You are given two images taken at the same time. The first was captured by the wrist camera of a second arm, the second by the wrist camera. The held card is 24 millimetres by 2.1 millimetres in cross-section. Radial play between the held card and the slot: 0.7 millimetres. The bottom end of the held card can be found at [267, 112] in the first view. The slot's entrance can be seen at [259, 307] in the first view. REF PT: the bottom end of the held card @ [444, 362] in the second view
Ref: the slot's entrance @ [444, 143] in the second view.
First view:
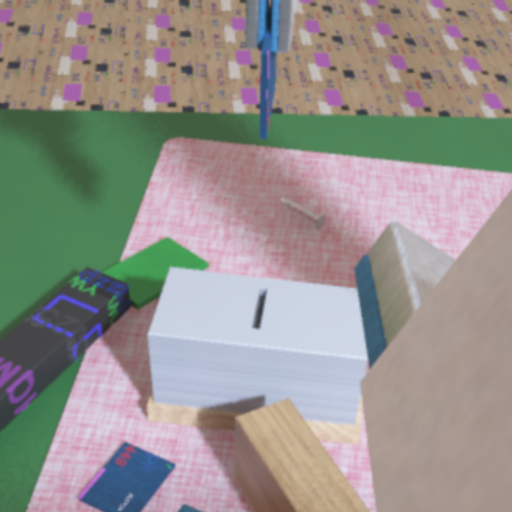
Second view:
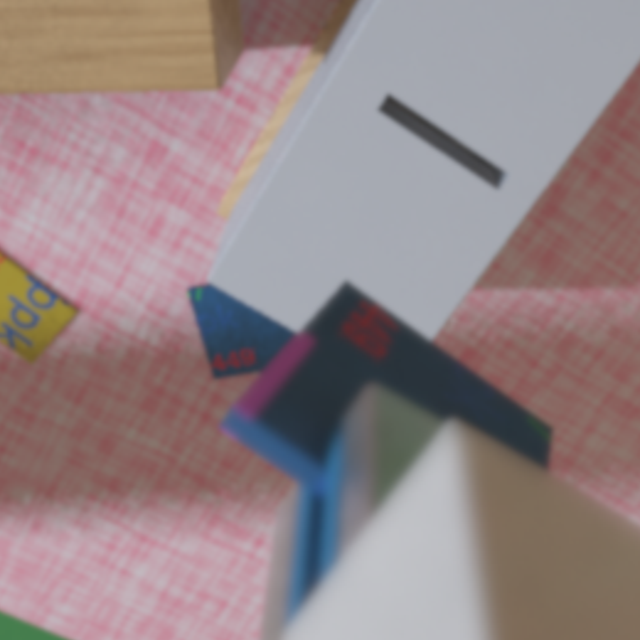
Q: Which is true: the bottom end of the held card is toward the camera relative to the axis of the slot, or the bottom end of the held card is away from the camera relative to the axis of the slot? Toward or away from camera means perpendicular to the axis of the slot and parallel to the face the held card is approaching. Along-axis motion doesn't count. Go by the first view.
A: toward
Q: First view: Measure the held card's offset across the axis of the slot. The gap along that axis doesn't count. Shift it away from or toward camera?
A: Away
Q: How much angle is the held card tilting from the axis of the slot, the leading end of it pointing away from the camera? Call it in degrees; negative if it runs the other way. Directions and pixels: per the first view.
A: 14
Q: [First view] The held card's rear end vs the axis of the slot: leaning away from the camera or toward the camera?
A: toward
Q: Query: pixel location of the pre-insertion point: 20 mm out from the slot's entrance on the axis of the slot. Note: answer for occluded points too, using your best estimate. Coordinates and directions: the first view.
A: [261, 268]
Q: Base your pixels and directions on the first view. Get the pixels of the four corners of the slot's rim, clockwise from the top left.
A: [259, 287], [267, 288], [260, 329], [251, 328]
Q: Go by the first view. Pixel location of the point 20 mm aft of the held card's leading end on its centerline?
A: [268, 60]
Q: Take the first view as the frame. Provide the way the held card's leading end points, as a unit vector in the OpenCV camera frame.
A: [-0.08, 0.50, 0.86]
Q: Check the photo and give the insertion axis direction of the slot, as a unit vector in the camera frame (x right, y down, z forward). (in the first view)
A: [-0.09, 0.70, 0.71]
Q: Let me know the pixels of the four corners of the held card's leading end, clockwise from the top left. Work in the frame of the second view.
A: [346, 278], [553, 427], [540, 442], [334, 296]
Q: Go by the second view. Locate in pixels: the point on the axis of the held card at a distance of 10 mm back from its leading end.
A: [428, 400]
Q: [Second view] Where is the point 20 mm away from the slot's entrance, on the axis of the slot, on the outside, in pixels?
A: [452, 177]
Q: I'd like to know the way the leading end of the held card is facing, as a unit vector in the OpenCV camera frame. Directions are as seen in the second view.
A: [0.18, -0.38, 0.91]
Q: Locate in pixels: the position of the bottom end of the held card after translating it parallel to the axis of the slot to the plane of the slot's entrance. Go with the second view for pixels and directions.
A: [412, 125]
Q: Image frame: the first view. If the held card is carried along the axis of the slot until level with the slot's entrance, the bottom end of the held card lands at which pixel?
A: [259, 318]
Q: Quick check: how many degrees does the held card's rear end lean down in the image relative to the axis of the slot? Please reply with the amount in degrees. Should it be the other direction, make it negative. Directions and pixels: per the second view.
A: -7
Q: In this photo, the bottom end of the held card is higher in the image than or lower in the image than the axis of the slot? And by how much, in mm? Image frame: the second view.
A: higher, 3.0 mm
